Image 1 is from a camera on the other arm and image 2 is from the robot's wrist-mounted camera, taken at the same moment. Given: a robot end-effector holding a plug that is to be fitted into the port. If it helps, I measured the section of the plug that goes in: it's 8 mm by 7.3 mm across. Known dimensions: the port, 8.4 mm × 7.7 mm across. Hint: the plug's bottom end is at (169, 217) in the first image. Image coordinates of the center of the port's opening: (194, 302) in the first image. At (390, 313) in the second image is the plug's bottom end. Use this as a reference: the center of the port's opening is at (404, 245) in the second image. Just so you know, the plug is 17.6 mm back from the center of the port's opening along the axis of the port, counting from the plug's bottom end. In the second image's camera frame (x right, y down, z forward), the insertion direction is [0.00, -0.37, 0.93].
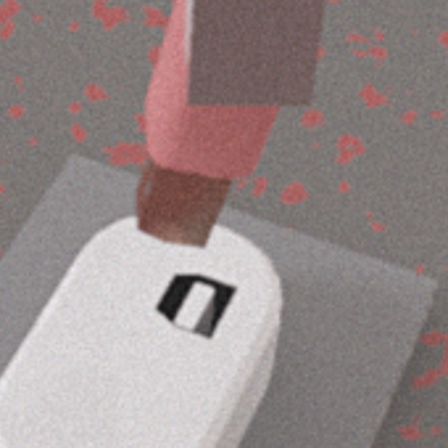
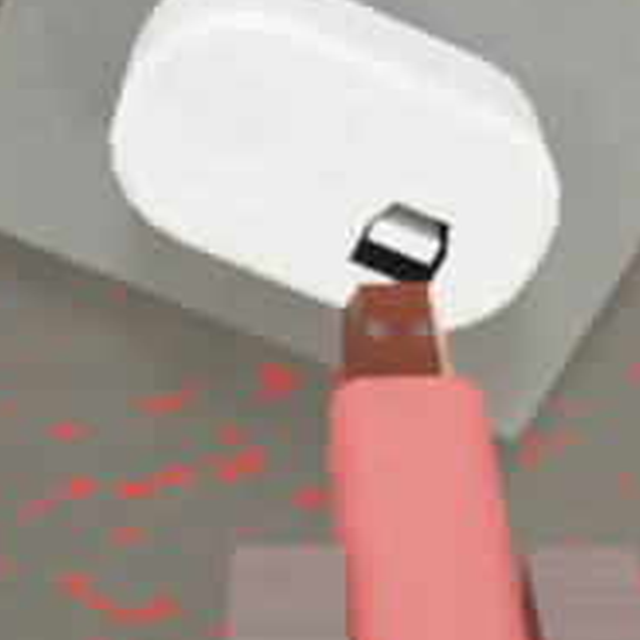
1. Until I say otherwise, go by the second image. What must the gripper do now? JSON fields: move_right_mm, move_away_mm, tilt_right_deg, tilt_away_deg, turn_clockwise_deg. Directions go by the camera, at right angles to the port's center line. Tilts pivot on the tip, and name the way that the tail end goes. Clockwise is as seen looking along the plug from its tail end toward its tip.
{"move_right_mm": 1.9, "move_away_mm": 3.7, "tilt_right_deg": -1, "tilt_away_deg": -13, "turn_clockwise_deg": 25}
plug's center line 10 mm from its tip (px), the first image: (193, 150)
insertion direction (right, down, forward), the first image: [0.03, 0.63, 0.78]
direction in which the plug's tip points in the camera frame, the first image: [-0.18, 0.64, 0.74]
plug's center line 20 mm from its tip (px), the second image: (415, 508)
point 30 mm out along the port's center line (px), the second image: (430, 438)
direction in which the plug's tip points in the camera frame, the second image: [-0.04, -0.56, 0.83]
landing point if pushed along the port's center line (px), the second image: (380, 213)
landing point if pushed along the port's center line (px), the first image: (165, 318)
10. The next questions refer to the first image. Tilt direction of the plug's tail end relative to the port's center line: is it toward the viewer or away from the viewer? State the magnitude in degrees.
3° away
